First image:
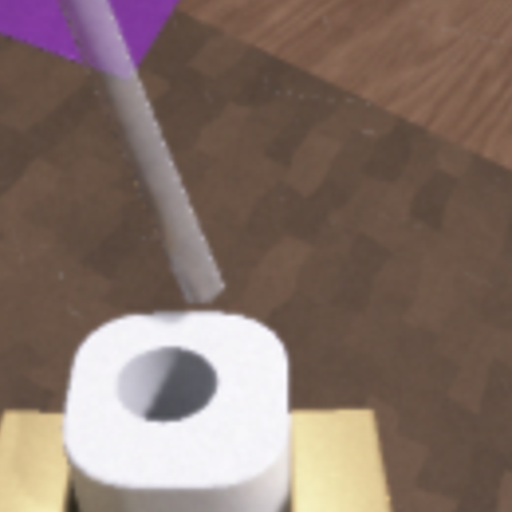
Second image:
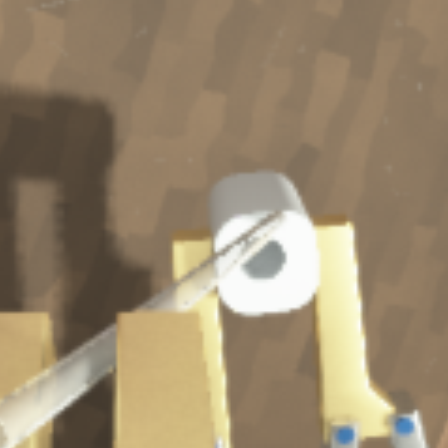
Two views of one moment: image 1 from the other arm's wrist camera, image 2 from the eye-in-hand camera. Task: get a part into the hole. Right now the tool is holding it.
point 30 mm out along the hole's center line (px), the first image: (138, 151)
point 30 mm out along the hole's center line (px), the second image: (276, 309)
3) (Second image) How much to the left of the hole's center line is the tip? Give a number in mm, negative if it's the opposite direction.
-6
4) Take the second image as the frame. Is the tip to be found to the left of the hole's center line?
no
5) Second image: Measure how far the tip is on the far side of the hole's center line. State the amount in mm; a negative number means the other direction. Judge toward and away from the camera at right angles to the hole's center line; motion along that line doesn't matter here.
-9
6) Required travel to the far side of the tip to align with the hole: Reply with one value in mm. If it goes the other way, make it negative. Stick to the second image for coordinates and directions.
+9
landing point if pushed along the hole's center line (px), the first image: (206, 316)
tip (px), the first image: (204, 291)
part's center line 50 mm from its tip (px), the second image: (220, 265)
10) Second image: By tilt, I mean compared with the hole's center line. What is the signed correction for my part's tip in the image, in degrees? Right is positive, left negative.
-14°
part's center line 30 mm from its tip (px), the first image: (101, 47)
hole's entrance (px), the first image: (166, 383)
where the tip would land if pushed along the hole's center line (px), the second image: (275, 215)
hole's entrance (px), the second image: (262, 259)
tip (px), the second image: (277, 220)
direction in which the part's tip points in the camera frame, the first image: [0.32, 0.88, 0.36]
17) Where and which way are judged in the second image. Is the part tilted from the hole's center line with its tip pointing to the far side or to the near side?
far side
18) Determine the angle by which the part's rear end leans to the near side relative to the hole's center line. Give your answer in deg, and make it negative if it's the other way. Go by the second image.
+13
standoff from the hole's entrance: 4 mm
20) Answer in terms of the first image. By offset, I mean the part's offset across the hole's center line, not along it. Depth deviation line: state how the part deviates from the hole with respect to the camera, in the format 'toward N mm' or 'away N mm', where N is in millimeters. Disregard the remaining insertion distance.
away 10 mm
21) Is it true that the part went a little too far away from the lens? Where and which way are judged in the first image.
Yes
